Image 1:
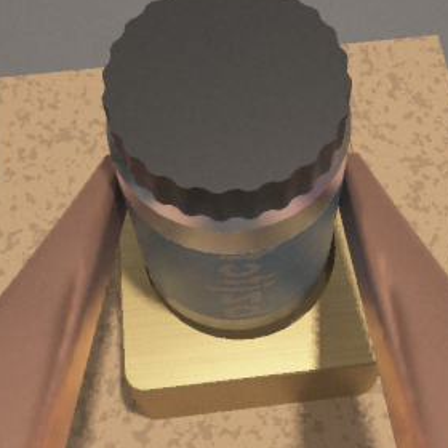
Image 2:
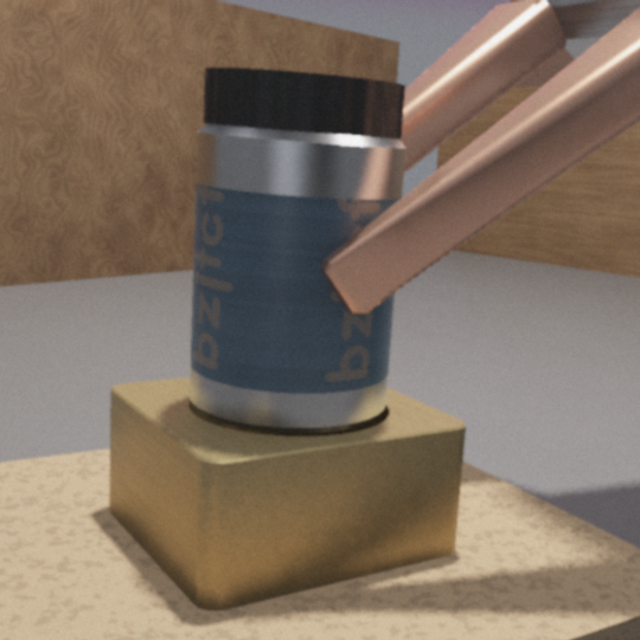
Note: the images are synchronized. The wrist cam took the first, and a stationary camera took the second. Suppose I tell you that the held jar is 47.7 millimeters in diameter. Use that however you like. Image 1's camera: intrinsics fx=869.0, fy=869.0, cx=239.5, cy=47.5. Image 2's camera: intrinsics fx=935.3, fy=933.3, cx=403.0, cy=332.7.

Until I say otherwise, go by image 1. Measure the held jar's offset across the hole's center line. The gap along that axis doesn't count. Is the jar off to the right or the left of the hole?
It's off to the left.
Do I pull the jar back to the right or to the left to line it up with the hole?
right
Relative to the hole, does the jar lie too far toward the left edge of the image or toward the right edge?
It lies too far toward the left edge.
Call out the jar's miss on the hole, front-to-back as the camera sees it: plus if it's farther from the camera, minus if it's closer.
+0.9 mm
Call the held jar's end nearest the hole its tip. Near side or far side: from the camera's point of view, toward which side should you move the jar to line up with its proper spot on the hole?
Near side
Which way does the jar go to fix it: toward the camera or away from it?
Toward the camera, 0.9 mm.
